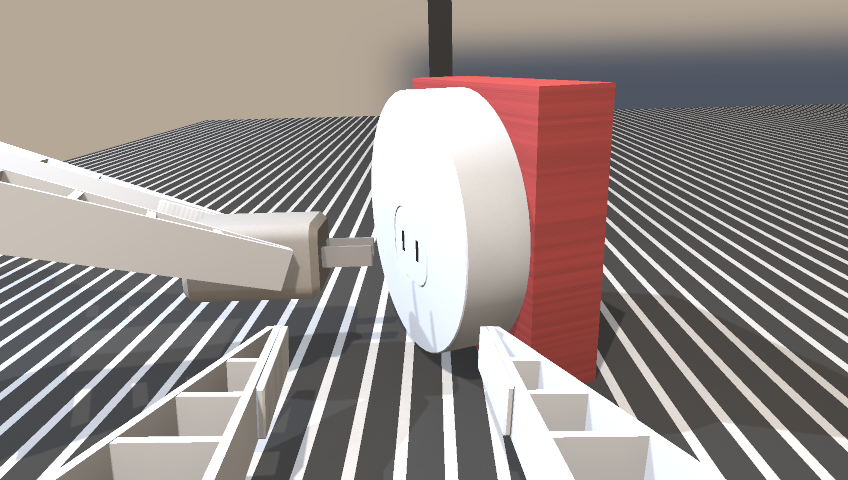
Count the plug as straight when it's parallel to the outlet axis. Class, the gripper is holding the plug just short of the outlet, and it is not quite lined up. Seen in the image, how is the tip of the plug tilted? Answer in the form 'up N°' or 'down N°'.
down 7°
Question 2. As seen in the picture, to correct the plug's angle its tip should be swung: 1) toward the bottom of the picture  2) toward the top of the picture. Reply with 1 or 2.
2
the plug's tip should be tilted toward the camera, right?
no
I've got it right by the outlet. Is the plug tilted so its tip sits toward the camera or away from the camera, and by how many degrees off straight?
Tip toward the camera, 18°
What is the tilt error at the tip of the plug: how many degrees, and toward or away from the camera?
18° toward the camera
